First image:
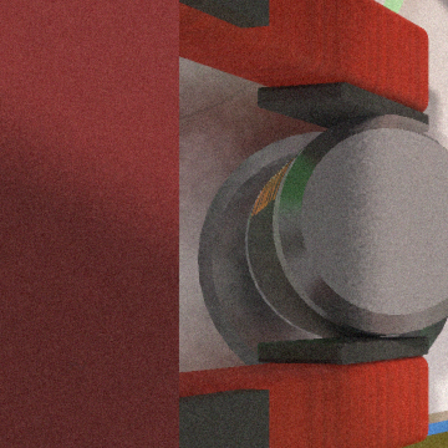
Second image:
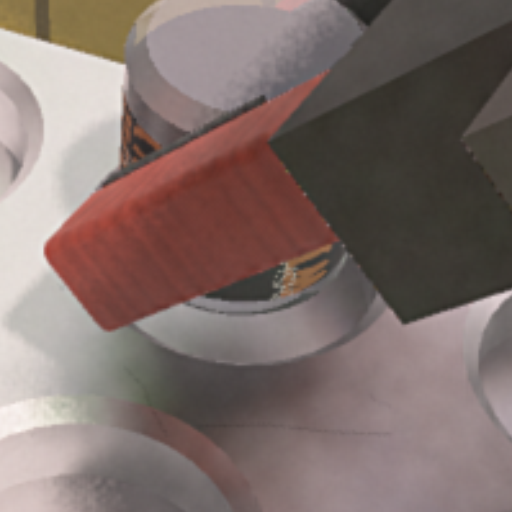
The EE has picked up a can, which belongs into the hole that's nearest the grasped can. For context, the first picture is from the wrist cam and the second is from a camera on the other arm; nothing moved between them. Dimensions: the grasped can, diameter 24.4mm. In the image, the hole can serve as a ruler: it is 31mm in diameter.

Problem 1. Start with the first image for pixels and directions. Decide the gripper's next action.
It's lined up and straight, so push it straight in.

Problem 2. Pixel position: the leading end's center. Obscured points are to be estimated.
(337, 246)

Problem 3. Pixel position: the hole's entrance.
(334, 263)

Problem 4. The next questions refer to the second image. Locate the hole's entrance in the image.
(239, 240)

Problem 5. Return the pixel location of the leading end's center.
(231, 239)

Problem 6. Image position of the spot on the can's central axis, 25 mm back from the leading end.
(254, 58)

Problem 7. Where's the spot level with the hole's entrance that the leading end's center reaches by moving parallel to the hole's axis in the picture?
(230, 251)

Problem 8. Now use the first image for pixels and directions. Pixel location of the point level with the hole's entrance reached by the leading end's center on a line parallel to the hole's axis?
(334, 247)

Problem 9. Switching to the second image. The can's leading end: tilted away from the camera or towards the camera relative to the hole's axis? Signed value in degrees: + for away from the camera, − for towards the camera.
+2
